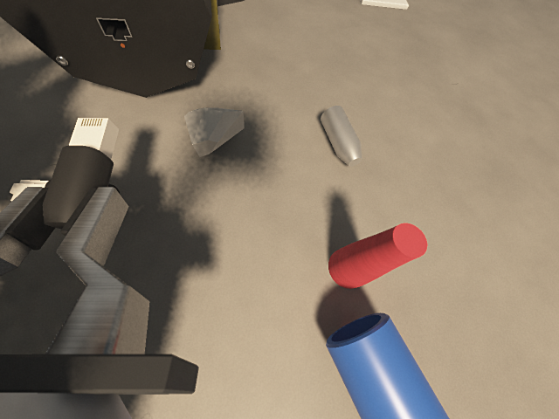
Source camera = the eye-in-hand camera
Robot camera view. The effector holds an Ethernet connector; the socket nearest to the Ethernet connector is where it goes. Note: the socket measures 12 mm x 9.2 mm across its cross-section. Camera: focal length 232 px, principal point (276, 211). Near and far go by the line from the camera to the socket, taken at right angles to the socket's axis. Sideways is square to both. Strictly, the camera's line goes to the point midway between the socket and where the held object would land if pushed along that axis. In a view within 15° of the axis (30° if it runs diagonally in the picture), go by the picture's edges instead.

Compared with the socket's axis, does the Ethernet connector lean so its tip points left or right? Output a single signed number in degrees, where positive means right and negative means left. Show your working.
Tip at (99, 123)
30 mm back along its center line: (78, 192)
If it were straight, that would be at (85, 188)
The difference has a component of 6.0 px left
At about 3.68 px/mm, that's 6.0 / 3.68 = 1.6 mm
Its back end leans asin(1.6 / 30) = 3° that way, so its tip points right
Answer: 3
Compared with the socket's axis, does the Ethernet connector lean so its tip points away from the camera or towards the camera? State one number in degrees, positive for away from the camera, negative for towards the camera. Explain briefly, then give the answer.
Tip at (99, 123)
30 mm back along its center line: (78, 192)
If it were straight, that would be at (85, 188)
The difference has a component of 5.1 px away from the camera
At about 1.26 px/mm, that's 5.1 / 1.26 = 4.0 mm
Its back end leans asin(4.0 / 30) = 8° that way, so its tip points towards the camera
Answer: -8
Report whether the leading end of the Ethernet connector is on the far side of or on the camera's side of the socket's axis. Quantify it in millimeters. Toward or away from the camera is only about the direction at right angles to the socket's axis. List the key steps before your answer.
Tip at (99, 123), socket at (114, 27)
Gap along the axis ≈ 64.2 mm
Pushed straight in, it lands at (119, 26)
Its miss has a component of 3.6 px towards the camera
Scale that way ≈ 1.81 px/mm
Offset = 3.6 / 1.81 = 2.0 mm
Answer: 2.0 mm to the camera's side
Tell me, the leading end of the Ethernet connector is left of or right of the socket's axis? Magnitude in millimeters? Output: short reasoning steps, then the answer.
Tip at (99, 123), socket at (114, 27)
Gap along the axis ≈ 64.2 mm
Pushed straight in, it lands at (119, 26)
Its miss has a component of 4.8 px right
Scale that way ≈ 2.69 px/mm
Offset = 4.8 / 2.69 = 1.8 mm
Answer: 1.8 mm right
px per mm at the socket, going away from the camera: 1.8
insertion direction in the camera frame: [-0.13, -0.91, 0.39]
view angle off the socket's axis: 34°
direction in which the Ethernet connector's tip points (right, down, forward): [0.00, -0.94, 0.33]
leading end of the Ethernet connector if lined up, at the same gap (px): (93, 124)
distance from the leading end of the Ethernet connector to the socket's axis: 2.7 mm
